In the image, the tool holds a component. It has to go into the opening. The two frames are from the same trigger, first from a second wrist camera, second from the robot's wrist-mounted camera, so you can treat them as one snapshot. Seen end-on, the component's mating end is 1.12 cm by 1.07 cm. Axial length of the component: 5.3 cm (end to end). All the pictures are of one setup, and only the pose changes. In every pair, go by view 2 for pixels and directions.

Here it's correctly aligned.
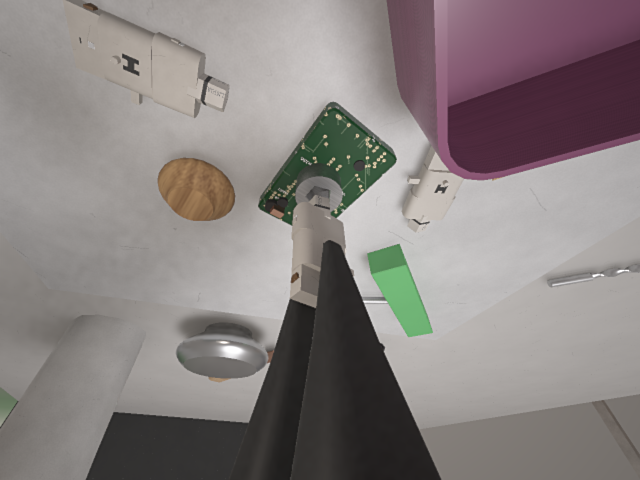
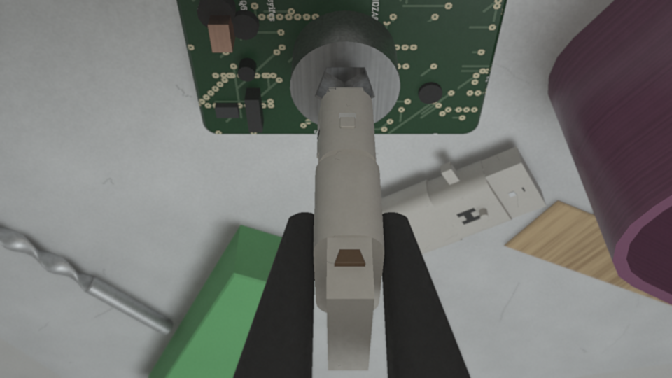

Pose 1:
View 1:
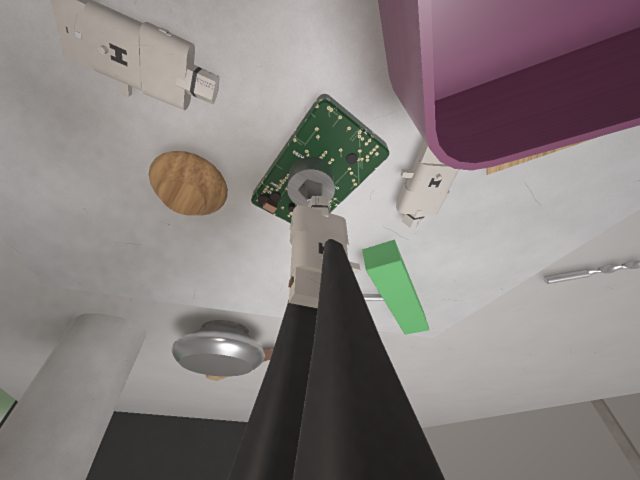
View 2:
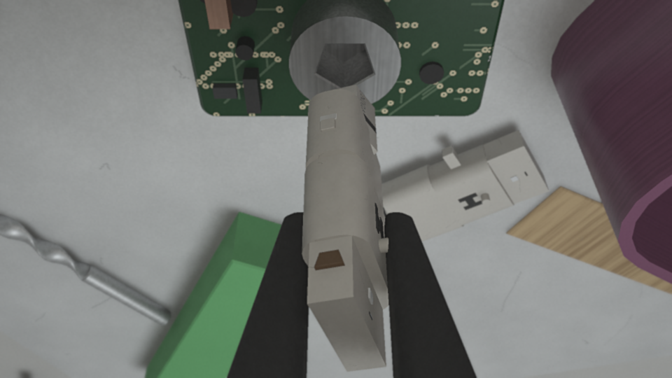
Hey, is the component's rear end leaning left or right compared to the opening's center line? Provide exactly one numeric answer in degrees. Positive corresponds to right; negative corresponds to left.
0
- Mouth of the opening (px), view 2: (344, 66)
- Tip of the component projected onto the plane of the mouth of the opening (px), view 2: (345, 84)
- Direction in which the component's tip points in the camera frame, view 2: [0.00, -0.73, 0.68]
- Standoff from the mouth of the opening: 7.0 mm

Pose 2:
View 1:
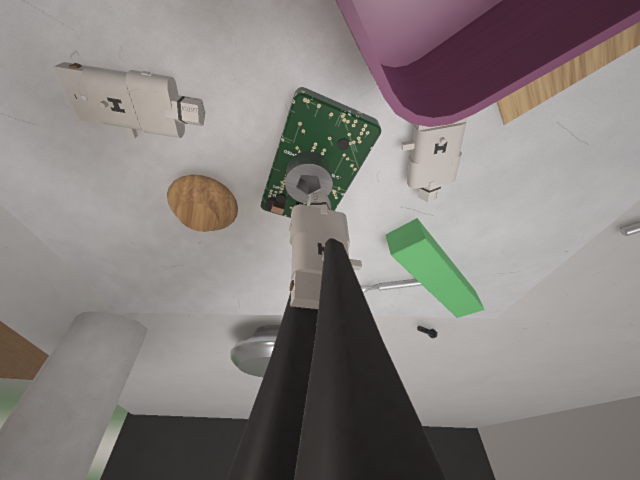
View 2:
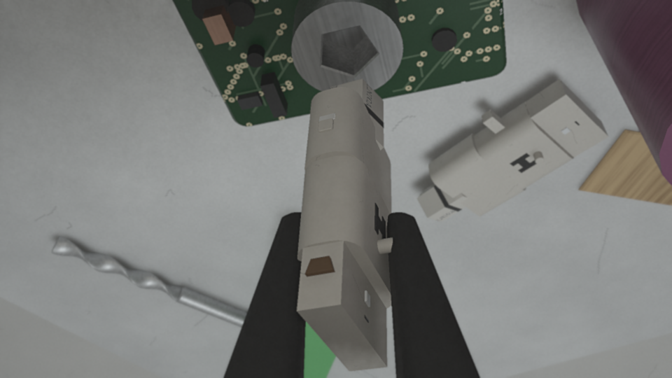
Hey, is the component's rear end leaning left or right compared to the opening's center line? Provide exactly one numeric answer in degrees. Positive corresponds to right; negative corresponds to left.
-3
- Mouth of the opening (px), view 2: (347, 52)
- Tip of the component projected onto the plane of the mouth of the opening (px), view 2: (353, 71)
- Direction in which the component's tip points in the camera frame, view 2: [0.04, -0.77, 0.64]
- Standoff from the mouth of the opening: 9.5 mm

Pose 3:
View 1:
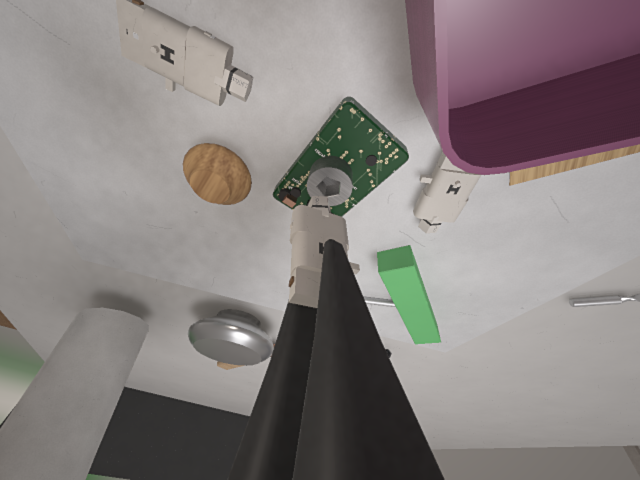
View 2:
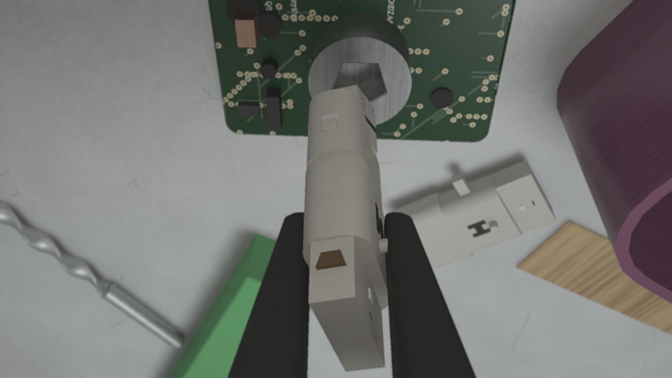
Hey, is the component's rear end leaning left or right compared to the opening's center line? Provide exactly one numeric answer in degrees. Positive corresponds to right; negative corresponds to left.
3
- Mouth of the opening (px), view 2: (359, 84)
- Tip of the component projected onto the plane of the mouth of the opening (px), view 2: (348, 73)
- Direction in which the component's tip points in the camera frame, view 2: [0.00, -0.73, 0.68]
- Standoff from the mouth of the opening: 12.9 mm

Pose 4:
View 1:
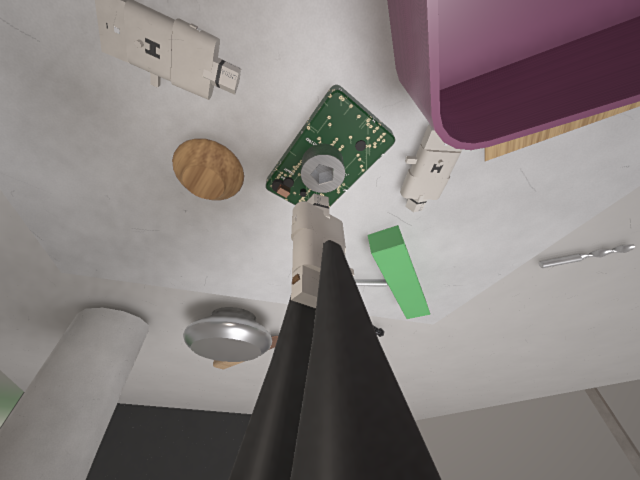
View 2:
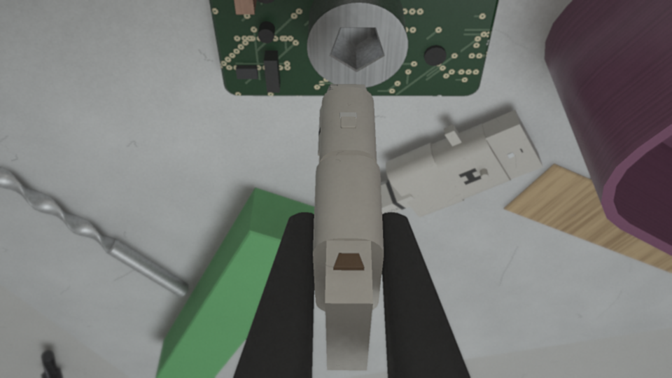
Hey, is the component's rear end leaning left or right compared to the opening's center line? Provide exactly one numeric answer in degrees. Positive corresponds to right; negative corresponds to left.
0
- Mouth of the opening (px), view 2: (357, 48)
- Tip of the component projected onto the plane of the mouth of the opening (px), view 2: (346, 41)
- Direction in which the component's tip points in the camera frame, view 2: [0.01, -0.75, 0.66]
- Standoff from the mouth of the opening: 21.5 mm

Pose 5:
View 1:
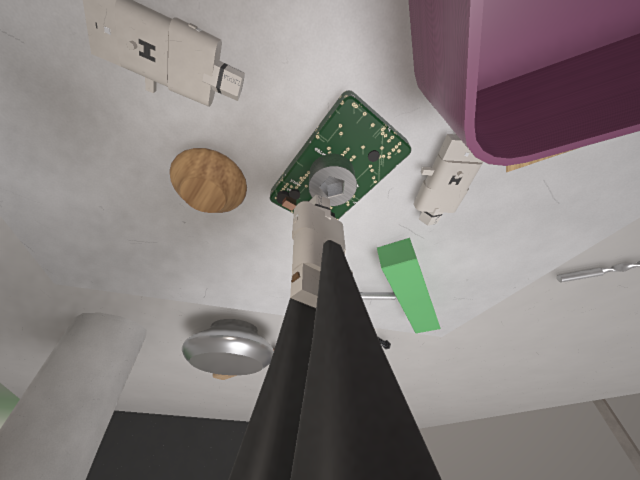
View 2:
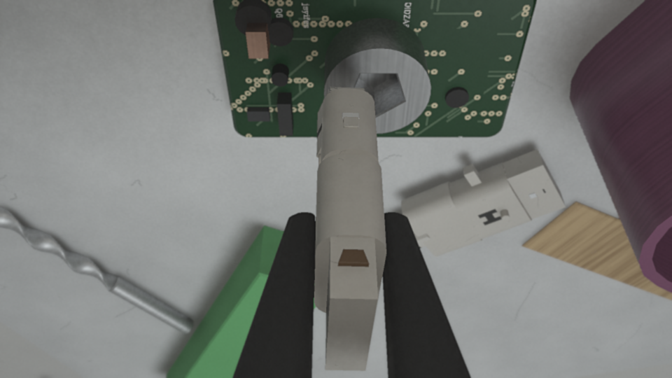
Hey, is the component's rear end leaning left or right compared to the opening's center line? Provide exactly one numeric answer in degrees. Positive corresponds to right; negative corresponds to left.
0
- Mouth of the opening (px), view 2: (377, 93)
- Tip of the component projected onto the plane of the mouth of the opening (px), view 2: (345, 82)
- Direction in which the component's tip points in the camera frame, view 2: [0.00, -0.73, 0.68]
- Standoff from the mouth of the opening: 7.7 mm
